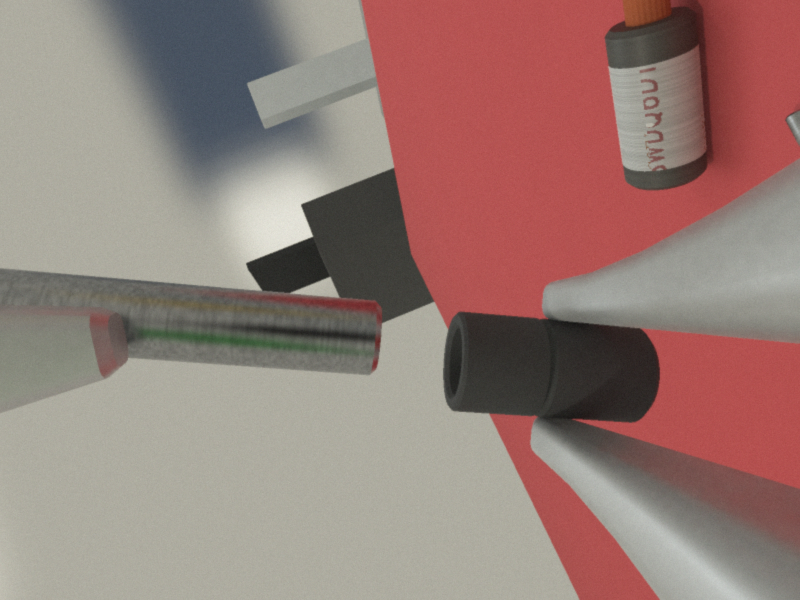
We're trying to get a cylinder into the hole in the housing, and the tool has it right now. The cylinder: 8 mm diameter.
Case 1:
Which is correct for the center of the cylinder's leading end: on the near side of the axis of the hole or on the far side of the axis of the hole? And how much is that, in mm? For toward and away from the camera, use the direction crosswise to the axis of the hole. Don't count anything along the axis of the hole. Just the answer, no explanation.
8.4 mm to the near side

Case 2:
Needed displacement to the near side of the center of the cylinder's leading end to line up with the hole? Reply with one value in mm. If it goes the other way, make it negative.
-8.4

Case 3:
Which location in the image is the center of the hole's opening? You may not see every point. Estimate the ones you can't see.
(453, 360)

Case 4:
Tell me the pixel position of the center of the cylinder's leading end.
(377, 338)

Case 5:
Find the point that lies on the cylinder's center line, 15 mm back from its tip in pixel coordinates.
(234, 326)

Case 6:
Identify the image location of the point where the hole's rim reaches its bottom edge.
(450, 394)

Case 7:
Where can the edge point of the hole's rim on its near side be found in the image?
(460, 361)

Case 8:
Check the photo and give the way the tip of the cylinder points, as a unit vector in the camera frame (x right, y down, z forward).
[0.99, 0.09, 0.12]

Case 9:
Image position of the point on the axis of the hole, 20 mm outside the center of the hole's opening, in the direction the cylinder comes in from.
(287, 348)

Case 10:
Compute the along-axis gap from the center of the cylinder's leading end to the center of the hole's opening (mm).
10.2

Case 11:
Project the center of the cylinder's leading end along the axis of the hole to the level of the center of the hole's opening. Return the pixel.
(471, 345)

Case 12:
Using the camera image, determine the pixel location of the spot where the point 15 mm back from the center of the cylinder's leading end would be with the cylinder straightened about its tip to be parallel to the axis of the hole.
(234, 327)
